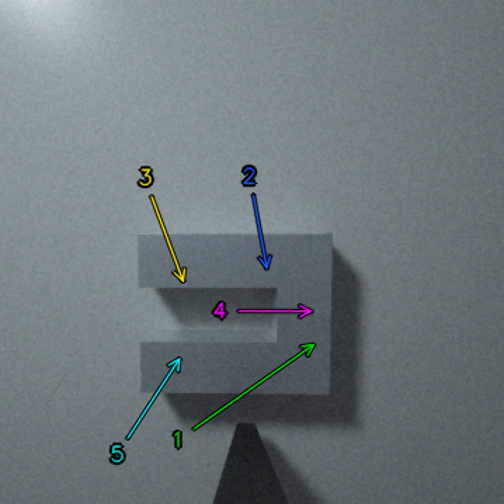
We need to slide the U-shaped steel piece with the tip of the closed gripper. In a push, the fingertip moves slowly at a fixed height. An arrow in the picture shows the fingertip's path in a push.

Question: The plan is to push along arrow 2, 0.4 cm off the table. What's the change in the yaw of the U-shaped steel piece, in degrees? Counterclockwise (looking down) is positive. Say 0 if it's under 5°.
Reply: -6
